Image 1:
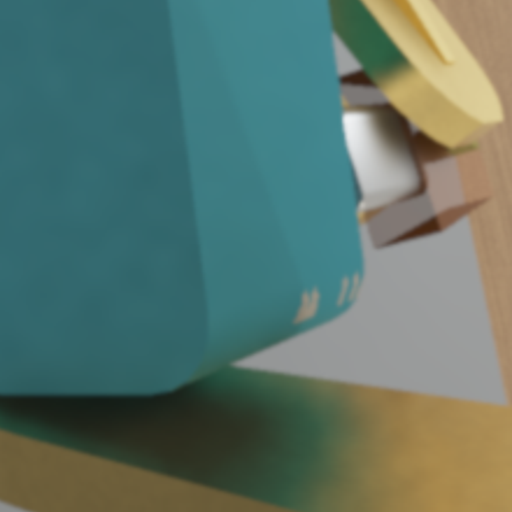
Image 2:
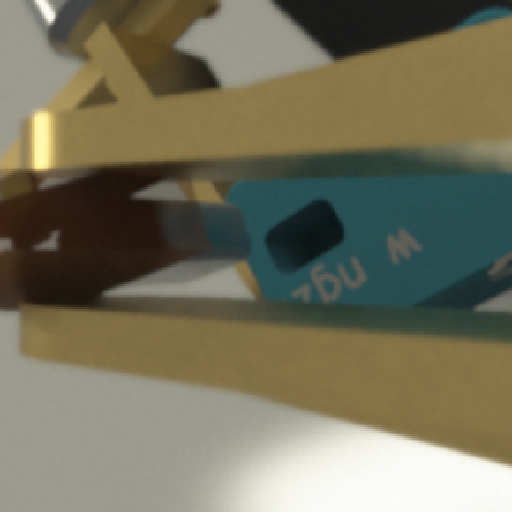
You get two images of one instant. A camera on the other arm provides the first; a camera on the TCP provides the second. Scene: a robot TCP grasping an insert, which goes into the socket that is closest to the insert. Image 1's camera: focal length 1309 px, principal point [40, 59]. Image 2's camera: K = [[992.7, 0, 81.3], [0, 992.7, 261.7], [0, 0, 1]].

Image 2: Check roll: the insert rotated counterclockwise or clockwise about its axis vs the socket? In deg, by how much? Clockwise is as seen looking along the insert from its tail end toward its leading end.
Clockwise, 10°
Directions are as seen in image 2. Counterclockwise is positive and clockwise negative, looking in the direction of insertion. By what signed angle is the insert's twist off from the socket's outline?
-10°
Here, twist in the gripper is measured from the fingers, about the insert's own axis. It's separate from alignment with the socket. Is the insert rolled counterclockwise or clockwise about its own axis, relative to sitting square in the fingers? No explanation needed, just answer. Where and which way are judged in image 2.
Counterclockwise
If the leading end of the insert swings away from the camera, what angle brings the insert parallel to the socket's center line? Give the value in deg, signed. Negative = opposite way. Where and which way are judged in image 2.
0
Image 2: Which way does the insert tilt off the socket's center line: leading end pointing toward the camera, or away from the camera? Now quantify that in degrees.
0°
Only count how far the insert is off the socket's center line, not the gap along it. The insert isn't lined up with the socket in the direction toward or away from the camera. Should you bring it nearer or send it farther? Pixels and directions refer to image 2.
Farther
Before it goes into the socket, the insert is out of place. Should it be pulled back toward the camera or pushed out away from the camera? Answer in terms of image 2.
Pushed out
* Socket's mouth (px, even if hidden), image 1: [217, 205]
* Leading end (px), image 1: [322, 165]
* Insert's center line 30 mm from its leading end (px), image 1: [421, 147]
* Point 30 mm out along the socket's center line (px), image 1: [352, 177]
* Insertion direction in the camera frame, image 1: [-0.57, 0.00, -0.82]
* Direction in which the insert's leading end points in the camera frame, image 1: [-0.57, 0.00, -0.82]
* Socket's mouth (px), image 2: [303, 236]
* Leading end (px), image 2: [208, 244]
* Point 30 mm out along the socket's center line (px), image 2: [178, 234]
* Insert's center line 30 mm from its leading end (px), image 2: [26, 243]
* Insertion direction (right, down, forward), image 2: [0.64, -0.01, 0.77]
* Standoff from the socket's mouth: 0.028 m
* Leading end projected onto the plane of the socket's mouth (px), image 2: [319, 244]
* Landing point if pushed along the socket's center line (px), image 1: [193, 188]
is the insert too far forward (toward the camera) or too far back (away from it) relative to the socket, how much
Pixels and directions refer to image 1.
too far back, 2 mm
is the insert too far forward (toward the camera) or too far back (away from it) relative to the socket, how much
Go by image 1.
too far back, 2 mm
